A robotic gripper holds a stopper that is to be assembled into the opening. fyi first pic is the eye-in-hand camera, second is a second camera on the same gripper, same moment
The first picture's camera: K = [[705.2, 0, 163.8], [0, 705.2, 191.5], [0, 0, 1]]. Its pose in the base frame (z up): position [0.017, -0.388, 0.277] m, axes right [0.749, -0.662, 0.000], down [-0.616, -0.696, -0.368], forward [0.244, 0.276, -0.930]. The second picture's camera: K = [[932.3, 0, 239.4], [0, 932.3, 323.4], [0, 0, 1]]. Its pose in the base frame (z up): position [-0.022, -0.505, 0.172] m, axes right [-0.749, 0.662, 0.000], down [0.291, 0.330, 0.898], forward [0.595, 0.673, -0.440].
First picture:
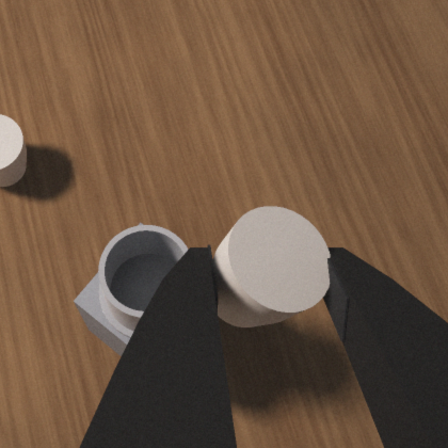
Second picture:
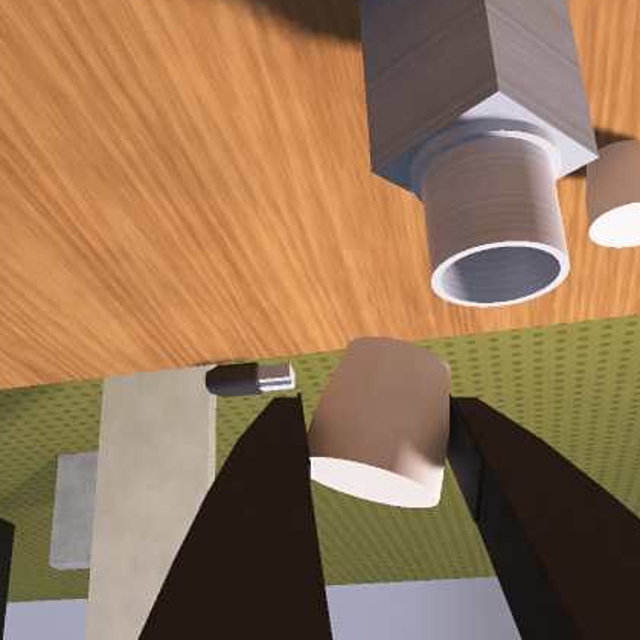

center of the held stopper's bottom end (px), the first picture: (240,290)
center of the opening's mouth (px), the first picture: (146,270)
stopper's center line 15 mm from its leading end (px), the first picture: (264,270)
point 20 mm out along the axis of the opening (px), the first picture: (144,249)
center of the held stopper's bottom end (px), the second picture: (397,359)
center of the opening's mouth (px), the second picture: (499,276)
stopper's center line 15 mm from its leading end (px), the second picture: (378,435)
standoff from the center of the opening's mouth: 0.0239 m
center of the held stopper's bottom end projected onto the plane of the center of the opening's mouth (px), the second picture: (388,246)
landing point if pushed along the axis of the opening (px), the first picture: (232,310)

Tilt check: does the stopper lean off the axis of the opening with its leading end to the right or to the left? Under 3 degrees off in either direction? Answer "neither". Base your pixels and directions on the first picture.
left

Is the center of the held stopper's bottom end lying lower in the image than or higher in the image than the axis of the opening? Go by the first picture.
lower

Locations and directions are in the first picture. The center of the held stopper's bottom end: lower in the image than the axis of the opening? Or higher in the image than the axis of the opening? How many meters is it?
lower, 0.0118 m

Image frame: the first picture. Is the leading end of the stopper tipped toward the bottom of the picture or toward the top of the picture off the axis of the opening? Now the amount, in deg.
down, 5 degrees

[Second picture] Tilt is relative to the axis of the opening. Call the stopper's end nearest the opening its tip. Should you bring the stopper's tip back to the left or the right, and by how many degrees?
The left, 17°

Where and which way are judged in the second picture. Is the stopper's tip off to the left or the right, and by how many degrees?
The right, 17°

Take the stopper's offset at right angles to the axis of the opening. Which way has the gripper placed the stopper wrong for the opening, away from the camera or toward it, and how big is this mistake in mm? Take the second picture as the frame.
Toward the camera, 17.5 mm.

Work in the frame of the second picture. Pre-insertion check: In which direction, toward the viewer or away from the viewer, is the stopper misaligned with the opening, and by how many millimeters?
Toward the viewer, 17.5 mm
